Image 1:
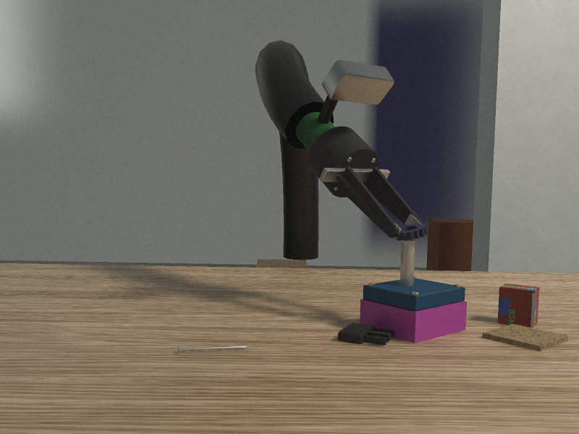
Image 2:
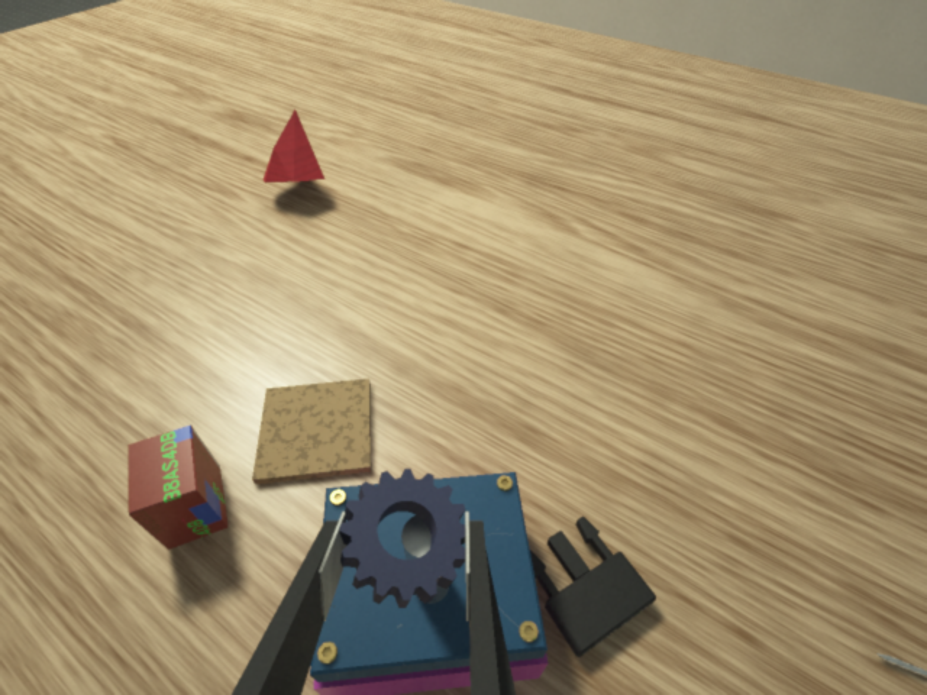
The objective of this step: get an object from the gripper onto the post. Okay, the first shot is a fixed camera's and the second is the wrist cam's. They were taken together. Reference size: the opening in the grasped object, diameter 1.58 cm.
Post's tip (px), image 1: [408, 240]
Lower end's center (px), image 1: [410, 235]
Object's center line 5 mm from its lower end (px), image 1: [409, 230]
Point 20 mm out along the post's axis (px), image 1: [408, 220]
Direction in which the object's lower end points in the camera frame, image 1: [0.19, 0.96, 0.20]
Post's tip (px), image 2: [424, 534]
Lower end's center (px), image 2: [403, 539]
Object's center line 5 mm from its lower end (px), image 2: [405, 532]
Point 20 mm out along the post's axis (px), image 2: [420, 504]
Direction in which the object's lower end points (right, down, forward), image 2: [-0.24, 0.63, 0.74]
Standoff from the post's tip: 4 mm
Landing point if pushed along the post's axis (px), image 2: [404, 545]
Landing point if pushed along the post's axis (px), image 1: [409, 239]
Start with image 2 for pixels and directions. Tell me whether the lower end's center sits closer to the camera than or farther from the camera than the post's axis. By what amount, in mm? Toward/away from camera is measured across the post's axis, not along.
Closer, 2 mm
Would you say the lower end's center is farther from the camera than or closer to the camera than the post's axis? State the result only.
Closer
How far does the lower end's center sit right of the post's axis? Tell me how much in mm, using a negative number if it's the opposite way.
-6
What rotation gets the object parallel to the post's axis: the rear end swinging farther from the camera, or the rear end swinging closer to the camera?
Farther
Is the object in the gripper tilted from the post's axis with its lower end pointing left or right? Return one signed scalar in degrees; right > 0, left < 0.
-13
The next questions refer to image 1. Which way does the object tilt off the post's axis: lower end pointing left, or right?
Right
